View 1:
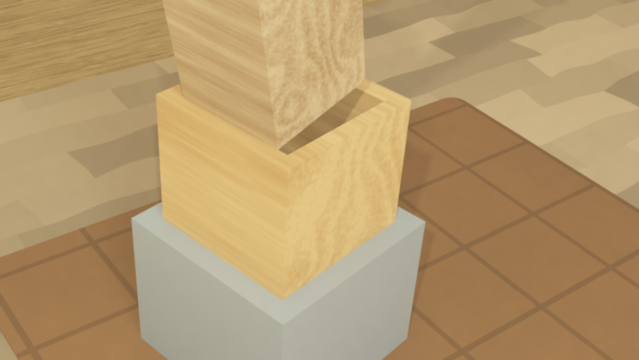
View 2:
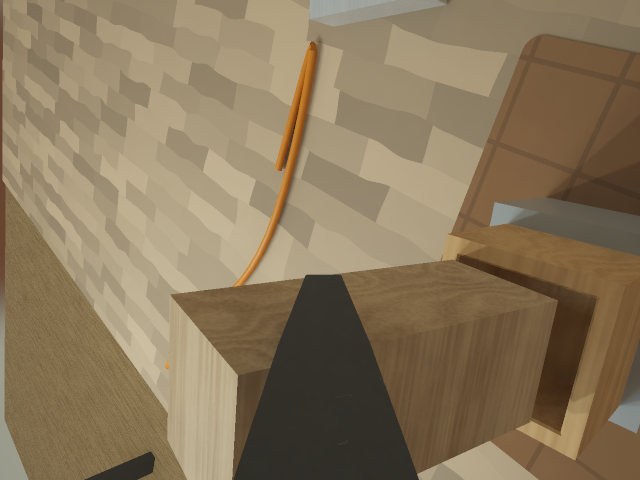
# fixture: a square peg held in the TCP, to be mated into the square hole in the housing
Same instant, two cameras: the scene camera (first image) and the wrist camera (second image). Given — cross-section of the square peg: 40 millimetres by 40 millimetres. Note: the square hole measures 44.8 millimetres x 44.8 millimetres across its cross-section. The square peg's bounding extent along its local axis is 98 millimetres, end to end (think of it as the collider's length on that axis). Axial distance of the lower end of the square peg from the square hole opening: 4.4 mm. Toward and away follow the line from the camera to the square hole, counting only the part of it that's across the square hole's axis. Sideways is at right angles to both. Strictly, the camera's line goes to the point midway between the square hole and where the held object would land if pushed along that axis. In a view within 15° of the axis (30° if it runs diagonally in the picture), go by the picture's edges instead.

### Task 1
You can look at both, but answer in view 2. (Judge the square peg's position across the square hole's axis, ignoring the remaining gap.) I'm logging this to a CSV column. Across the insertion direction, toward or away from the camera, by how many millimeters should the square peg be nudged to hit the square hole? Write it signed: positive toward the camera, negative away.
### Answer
2.4
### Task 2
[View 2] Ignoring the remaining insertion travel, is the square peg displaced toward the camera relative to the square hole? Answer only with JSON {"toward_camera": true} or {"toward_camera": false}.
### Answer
{"toward_camera": false}
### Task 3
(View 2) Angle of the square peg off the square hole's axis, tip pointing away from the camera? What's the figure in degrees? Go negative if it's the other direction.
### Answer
-8.4
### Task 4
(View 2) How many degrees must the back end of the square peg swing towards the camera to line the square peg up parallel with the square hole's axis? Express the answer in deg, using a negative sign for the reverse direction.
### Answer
8.4
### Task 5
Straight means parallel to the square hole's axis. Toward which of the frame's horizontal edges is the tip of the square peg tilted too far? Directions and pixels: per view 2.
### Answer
Toward the bottom edge
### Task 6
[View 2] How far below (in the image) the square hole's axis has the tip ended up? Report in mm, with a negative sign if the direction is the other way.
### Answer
-3.6
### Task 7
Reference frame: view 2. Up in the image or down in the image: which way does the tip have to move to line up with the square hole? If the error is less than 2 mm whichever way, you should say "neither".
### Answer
down
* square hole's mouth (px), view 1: [285, 97]
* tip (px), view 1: [274, 88]
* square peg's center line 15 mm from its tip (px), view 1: [269, 49]
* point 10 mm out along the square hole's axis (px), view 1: [286, 68]
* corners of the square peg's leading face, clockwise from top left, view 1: [183, 97], [271, 35], [365, 80], [277, 150]
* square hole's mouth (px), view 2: [506, 339]
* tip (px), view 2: [488, 335]
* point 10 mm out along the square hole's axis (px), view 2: [492, 346]
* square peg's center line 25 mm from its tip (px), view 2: [435, 349]
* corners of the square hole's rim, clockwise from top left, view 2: [458, 255], [596, 298], [559, 432], [436, 370]
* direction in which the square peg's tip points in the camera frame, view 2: [0.83, -0.06, 0.56]
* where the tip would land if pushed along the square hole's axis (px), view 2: [494, 332]
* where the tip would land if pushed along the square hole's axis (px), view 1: [274, 100]
